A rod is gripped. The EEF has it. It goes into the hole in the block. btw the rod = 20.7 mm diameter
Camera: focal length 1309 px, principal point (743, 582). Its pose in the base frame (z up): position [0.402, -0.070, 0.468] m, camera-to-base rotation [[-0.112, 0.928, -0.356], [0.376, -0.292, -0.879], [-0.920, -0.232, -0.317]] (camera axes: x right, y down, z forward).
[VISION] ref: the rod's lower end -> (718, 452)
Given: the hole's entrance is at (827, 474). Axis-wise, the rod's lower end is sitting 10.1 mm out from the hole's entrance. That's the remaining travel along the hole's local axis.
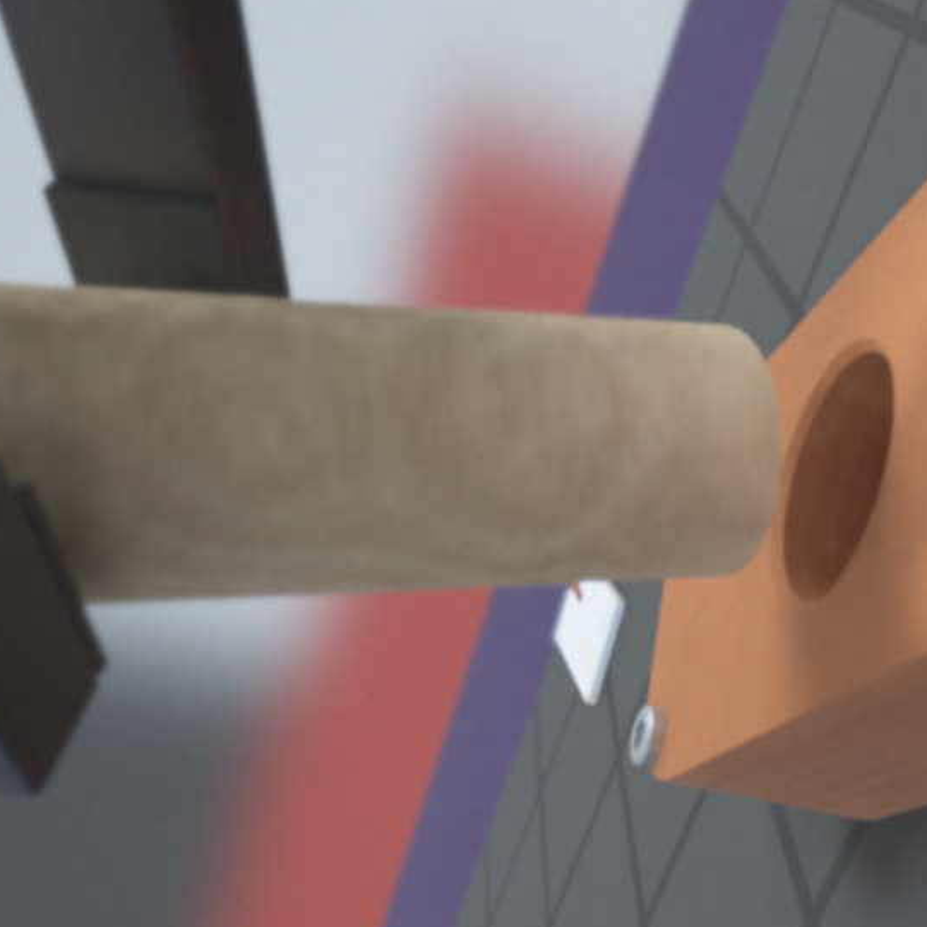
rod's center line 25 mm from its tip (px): (418, 450)
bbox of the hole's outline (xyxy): [774, 348, 889, 599]
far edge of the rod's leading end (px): (664, 442)
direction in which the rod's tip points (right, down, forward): [0.87, -0.04, 0.48]
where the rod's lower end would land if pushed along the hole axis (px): (828, 483)
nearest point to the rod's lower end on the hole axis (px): (718, 442)
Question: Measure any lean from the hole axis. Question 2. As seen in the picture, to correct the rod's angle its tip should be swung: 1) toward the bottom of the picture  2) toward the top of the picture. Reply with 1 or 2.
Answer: 1
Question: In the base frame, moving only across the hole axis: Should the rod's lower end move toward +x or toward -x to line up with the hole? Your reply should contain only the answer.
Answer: -x
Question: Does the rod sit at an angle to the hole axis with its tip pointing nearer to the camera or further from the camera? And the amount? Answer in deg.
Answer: 13° further
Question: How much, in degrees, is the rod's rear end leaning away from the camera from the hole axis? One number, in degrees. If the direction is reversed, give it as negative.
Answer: -13
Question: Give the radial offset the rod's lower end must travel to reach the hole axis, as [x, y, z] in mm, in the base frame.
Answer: [-1.1, -0.5, 0.0]
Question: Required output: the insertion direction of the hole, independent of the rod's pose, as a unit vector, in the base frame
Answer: [0.00, 0.00, -1.00]
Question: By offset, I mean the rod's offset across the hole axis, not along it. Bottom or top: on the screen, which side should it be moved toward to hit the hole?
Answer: top
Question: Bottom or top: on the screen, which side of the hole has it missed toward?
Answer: bottom
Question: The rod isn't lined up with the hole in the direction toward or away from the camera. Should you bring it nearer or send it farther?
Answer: Farther
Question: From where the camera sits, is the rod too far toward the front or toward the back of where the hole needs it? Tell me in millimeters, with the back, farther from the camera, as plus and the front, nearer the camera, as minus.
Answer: -0.9 mm
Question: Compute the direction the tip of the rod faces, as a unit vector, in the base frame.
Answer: [-0.31, -0.08, -0.95]
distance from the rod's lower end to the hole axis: 1.2 mm
